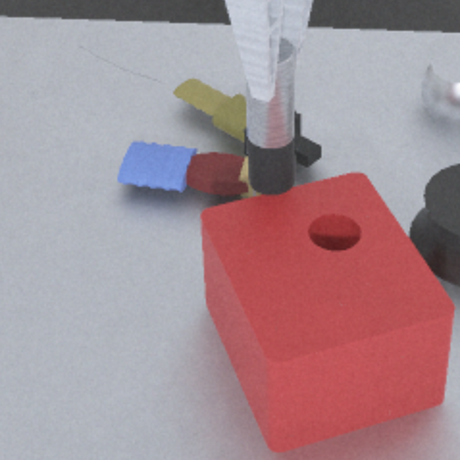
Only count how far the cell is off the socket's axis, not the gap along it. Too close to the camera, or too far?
Too far.

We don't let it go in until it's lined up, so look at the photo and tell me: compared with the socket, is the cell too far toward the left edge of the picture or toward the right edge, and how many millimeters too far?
Toward the left edge, 19 mm

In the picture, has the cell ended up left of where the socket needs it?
Yes

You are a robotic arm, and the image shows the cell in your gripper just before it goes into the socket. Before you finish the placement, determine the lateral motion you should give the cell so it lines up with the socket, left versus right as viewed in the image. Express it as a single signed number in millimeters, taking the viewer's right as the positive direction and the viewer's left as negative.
+19 mm
